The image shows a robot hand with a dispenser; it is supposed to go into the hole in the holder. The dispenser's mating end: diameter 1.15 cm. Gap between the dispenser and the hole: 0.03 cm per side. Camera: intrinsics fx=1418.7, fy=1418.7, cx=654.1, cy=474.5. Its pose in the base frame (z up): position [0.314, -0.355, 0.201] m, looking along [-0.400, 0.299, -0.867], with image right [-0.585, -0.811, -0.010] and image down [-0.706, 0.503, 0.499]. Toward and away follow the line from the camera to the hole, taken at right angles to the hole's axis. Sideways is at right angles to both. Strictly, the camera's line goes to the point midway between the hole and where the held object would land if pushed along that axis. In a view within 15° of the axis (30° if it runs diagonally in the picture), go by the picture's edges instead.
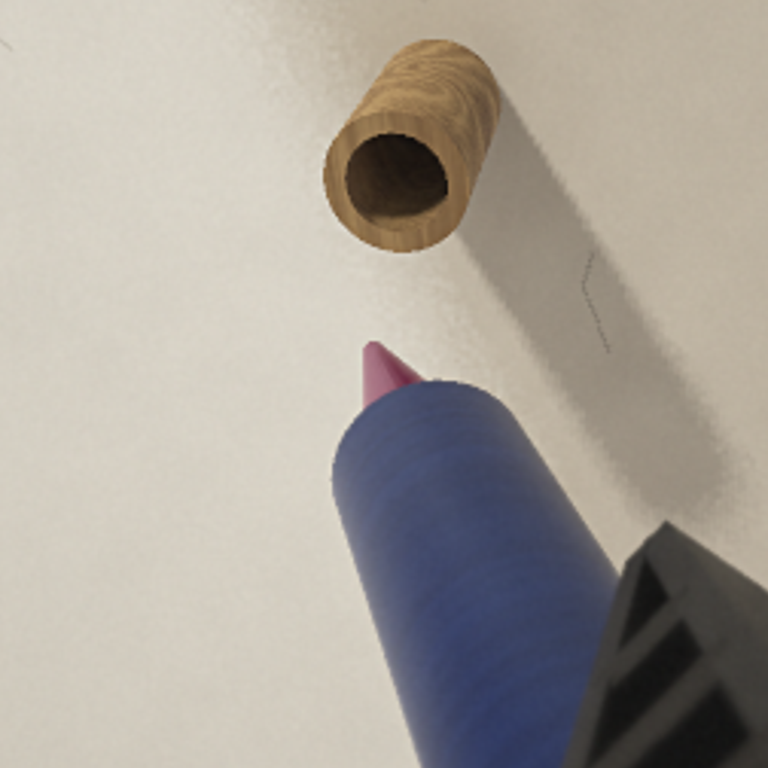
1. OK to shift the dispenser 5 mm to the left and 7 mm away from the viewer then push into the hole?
Not yet. That move goes the wrong way. Swing the dispenser's back end 15° to the left and 14° away from the viewer, pivoting on its tip. Shift the dispenser 5 mm to the left and 7 mm toward the viewer. Then slide it straight in.

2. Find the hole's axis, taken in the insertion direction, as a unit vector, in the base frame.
[0.00, 0.00, -1.00]

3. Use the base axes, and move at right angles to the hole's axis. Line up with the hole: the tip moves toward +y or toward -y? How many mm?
3 mm -y

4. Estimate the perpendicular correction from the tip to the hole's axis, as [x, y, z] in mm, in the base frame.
[7.8, -3.5, 0.0]
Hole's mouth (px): (396, 183)
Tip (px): (373, 351)
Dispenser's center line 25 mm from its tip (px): (418, 444)
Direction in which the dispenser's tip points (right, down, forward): [-0.33, -0.40, 0.85]
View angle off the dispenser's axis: 21°
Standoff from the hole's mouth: 29 mm
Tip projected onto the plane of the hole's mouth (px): (417, 250)
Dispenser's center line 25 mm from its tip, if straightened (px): (322, 471)
